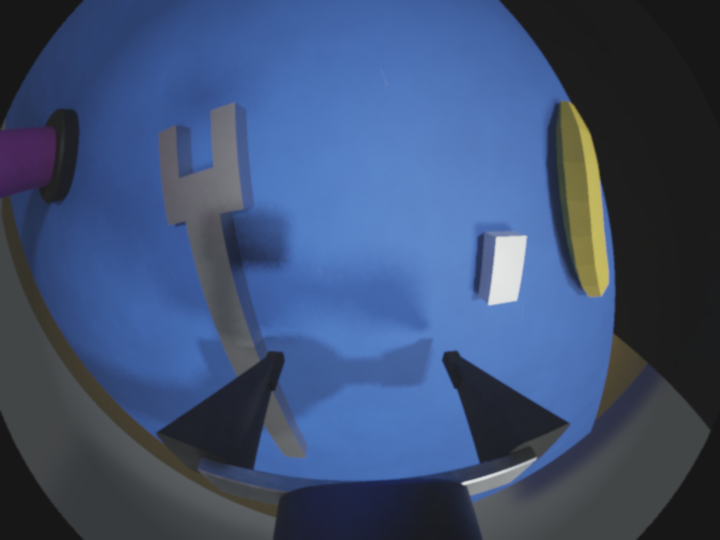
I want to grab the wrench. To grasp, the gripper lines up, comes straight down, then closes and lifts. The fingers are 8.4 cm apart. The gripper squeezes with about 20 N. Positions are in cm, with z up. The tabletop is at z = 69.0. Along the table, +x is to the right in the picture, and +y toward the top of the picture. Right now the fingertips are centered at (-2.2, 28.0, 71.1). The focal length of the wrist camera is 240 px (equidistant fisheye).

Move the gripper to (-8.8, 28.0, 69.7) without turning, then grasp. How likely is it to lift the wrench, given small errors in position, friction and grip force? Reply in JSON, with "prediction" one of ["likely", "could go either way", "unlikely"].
{"prediction": "likely"}
